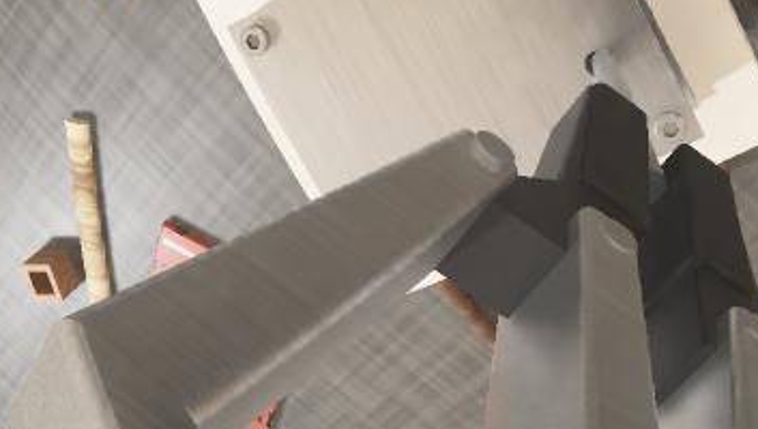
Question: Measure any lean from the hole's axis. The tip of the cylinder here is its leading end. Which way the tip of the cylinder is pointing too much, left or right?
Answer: It points too much to the left.
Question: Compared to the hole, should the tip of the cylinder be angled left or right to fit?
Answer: Right.
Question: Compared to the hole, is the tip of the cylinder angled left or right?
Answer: Left.
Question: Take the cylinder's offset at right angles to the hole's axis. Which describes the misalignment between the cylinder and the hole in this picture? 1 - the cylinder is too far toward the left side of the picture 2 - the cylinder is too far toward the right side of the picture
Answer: 2
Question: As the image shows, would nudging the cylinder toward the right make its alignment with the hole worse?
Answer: Yes
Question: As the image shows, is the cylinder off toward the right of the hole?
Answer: Yes
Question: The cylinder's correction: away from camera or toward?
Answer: Away from the camera.
